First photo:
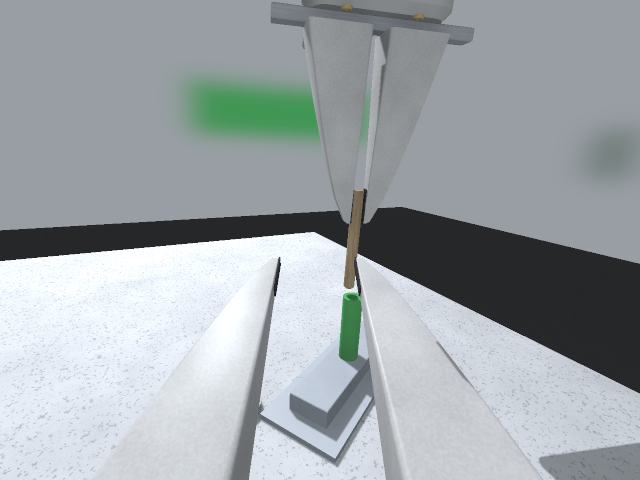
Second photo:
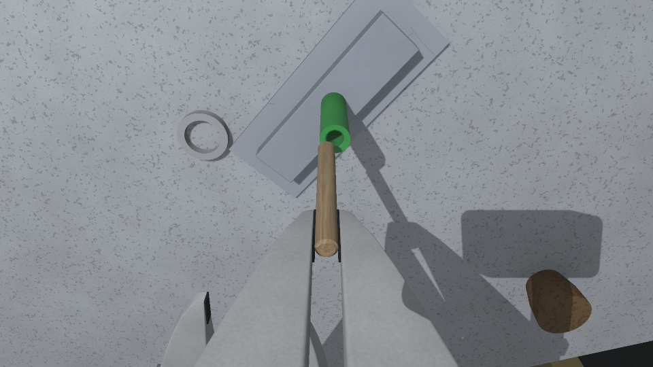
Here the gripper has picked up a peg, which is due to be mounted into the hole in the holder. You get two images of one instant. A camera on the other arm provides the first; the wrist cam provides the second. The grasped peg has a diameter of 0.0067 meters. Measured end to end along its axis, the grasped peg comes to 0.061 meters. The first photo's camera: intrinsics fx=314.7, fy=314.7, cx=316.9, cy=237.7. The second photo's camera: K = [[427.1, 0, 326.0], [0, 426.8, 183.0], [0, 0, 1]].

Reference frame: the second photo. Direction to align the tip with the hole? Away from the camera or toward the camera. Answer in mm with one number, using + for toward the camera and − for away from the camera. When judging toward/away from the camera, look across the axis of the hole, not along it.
0.5
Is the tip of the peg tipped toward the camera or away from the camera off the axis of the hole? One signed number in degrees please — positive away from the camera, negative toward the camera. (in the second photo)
-3
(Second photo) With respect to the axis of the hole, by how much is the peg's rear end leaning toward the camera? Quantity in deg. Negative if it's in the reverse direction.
-3
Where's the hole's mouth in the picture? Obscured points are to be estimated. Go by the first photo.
[352, 296]
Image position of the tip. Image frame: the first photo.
[348, 287]
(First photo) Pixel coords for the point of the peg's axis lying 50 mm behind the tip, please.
[356, 209]
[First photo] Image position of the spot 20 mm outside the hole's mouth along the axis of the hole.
[355, 267]
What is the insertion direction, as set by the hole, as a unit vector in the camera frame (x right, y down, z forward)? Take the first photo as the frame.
[-0.05, 0.96, 0.27]
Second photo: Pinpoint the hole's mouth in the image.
[335, 139]
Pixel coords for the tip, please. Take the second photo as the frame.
[326, 147]
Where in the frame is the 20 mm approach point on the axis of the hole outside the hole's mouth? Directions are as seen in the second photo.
[335, 160]
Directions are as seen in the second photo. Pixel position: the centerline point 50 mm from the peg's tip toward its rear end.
[326, 225]
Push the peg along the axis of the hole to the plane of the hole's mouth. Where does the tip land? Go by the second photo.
[326, 140]
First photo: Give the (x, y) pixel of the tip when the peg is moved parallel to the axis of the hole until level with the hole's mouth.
[347, 297]
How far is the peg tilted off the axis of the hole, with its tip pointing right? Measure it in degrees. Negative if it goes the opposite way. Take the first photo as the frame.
-1
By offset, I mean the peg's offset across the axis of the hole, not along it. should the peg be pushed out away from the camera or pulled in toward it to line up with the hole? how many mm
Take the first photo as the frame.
pushed out away from the camera, 1.6 mm
